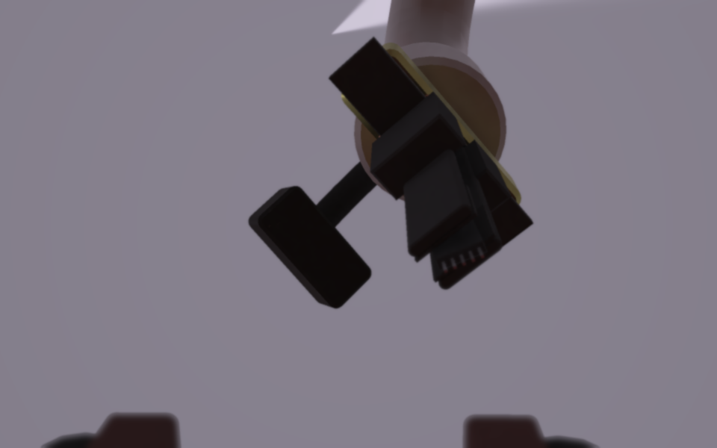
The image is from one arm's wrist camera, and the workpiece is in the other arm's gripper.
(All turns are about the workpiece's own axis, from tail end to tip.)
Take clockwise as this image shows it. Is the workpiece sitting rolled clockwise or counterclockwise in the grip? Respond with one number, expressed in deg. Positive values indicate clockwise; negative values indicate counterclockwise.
19
